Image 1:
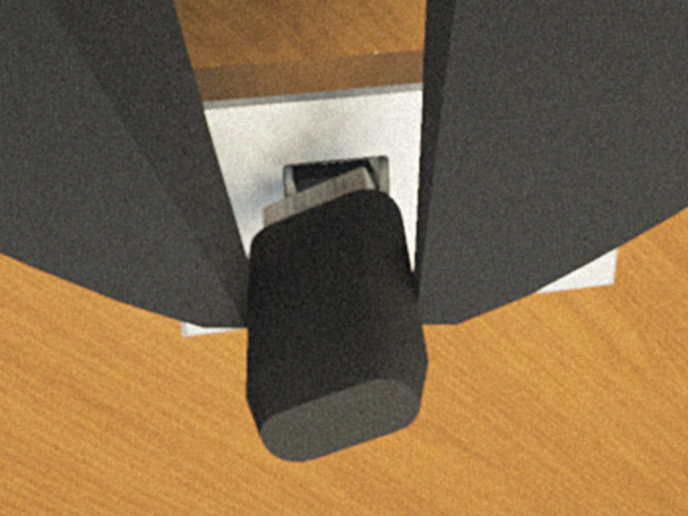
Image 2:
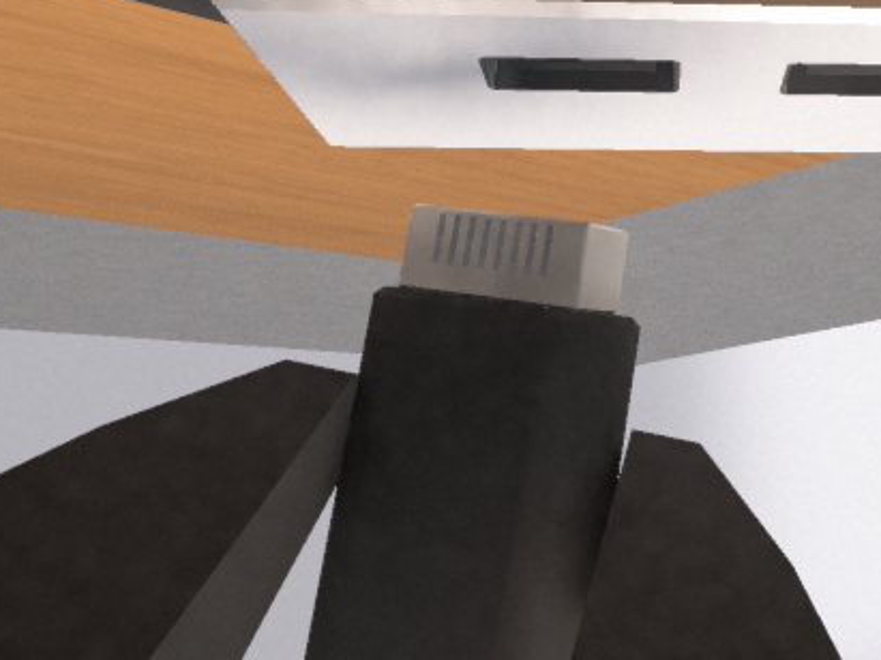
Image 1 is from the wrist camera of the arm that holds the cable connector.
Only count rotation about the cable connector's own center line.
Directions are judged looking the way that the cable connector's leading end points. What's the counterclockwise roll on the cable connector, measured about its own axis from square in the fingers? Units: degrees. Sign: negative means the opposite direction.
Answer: 21
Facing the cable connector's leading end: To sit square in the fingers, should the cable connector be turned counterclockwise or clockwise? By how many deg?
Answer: counterclockwise, 21 degrees
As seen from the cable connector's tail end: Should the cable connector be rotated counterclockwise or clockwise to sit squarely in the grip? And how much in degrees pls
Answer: clockwise, 21 degrees
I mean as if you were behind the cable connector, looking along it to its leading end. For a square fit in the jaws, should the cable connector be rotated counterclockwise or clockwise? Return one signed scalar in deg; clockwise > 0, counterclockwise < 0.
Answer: 21
